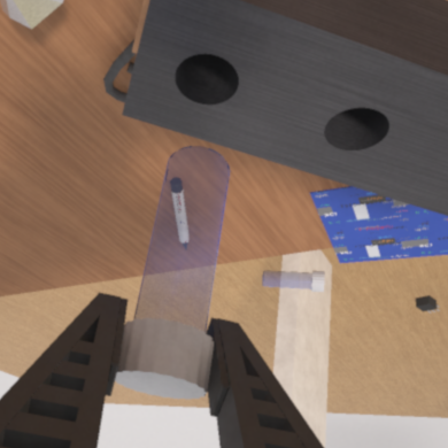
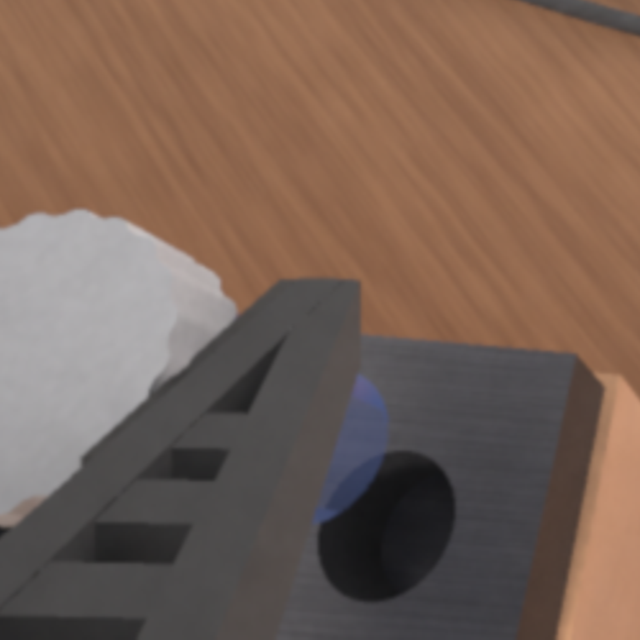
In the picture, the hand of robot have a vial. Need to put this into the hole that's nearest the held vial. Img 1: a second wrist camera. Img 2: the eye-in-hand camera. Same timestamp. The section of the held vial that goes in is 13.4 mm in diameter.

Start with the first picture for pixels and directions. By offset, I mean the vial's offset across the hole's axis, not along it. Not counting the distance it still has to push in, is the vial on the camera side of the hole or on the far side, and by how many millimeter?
On the far side, 5.5 mm.
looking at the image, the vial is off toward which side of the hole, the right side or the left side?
the right side
